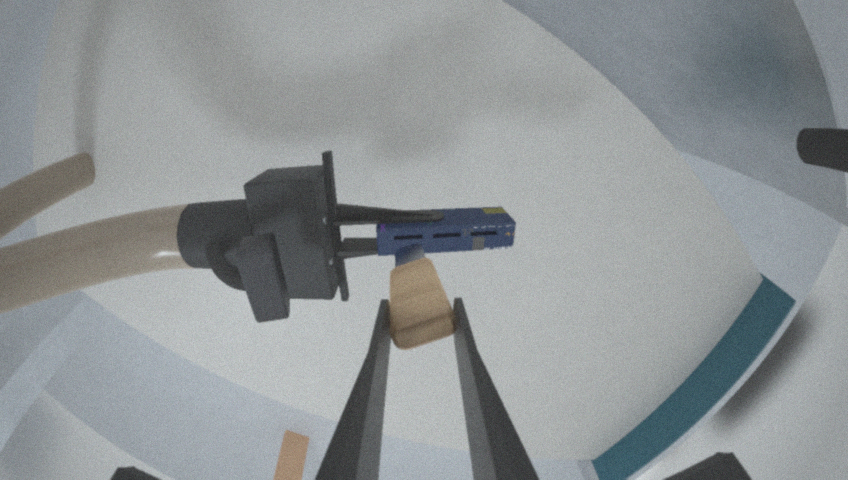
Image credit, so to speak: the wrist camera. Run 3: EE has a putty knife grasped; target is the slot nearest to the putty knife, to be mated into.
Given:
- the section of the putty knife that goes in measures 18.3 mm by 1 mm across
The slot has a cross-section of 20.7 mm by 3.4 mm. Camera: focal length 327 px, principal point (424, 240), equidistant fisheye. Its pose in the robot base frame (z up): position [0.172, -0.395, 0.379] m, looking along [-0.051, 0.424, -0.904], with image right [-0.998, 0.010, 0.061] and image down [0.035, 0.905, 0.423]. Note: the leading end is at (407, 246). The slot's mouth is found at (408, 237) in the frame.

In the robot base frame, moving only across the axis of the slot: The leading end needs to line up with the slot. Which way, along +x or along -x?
-x
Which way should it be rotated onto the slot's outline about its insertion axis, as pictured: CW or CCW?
CW
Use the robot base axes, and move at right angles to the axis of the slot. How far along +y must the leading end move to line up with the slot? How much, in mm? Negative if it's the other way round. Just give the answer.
-1.2
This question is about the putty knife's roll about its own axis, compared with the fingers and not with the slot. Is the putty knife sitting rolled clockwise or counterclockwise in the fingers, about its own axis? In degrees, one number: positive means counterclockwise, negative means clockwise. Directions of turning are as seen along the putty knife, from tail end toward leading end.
17.2
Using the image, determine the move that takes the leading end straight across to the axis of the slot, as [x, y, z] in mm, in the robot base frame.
[-1.5, -1.2, 0.0]
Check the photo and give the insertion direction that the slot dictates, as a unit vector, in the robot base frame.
[0.04, -0.01, -1.00]
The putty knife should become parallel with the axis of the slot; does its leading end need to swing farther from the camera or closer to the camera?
Closer
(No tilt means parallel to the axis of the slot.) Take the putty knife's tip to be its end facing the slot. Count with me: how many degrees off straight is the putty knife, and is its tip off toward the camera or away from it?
13.2 degrees, away from the camera.
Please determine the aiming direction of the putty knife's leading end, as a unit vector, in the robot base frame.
[0.04, 0.22, -0.98]
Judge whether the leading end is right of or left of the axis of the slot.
Left
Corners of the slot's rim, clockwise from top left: (393, 235), (422, 234), (422, 238), (394, 240)
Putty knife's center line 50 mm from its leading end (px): (411, 268)
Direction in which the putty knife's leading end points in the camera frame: [-0.09, -0.22, 0.97]
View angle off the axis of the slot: 25.5 degrees
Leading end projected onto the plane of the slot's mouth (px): (406, 238)
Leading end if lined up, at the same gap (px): (409, 244)
